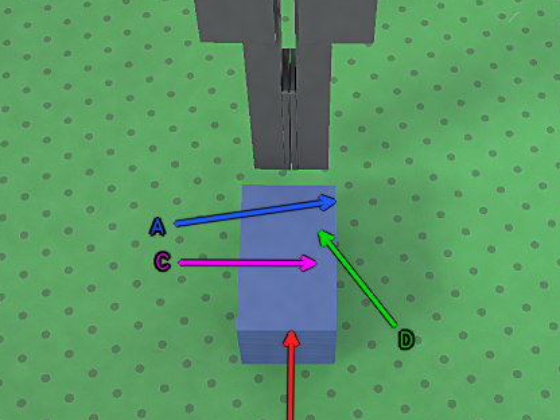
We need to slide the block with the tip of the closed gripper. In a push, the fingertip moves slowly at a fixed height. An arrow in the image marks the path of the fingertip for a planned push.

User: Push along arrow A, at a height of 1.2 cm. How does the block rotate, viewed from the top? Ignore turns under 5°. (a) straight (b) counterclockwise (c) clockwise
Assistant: c
